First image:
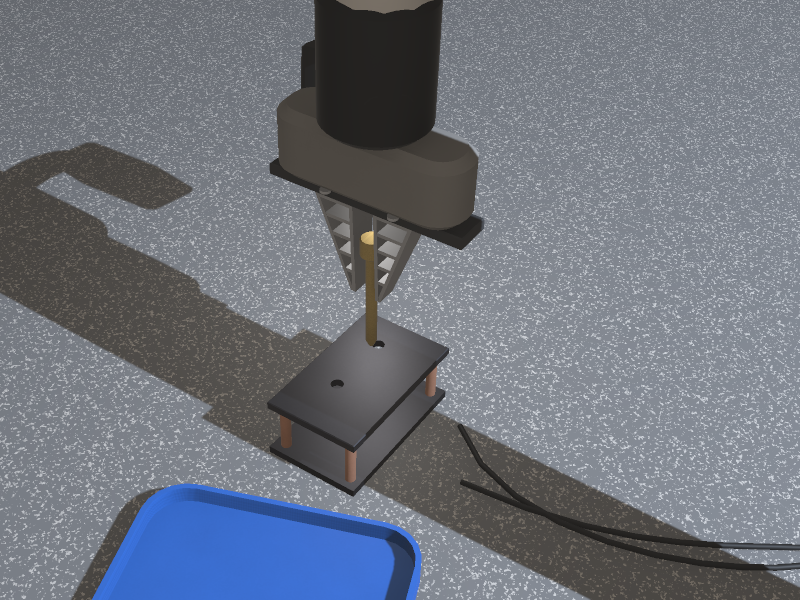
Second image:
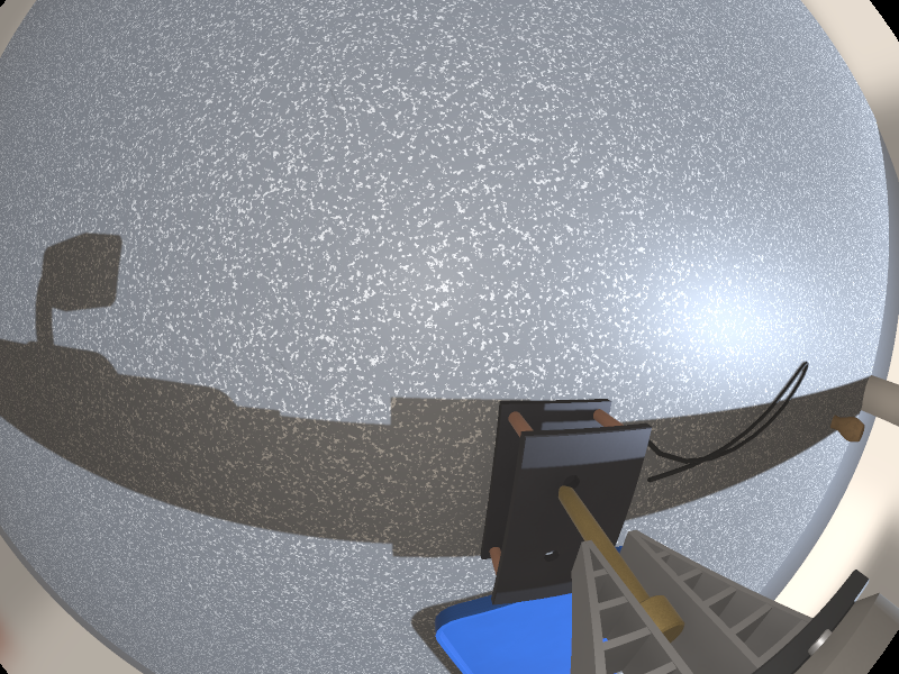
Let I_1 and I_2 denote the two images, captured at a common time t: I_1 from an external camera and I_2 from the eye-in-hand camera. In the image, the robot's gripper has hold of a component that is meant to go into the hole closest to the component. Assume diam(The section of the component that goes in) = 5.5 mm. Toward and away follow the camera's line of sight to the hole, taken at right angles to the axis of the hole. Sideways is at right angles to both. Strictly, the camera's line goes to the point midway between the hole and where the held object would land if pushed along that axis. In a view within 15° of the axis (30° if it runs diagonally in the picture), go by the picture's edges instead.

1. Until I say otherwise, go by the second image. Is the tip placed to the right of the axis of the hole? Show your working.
Tip at [562, 488], hole at [571, 482]
Gap along the axis ≈ 0.2 mm
Pushed straight in, it lands at [562, 488]
Its miss has a component of 10.8 px to the left
Scale that way ≈ 3.14 px/mm
Offset = 10.8 / 3.14 = 3.4 mm
Answer: no

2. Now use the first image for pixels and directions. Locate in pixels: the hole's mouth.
[378, 344]

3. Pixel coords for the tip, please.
[371, 344]

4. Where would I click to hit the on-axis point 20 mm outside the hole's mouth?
[379, 312]

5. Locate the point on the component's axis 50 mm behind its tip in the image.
[371, 259]

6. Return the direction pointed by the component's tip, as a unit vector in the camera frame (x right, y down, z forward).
[-0.03, 0.78, 0.63]

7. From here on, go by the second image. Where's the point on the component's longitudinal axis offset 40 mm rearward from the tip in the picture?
[619, 574]

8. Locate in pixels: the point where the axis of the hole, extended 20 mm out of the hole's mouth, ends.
[598, 518]

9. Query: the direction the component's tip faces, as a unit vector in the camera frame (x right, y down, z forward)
[-0.04, -0.14, 0.99]

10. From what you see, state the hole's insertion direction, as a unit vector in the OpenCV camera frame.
[-0.06, -0.14, 0.99]

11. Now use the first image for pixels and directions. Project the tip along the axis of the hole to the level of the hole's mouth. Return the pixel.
[371, 344]
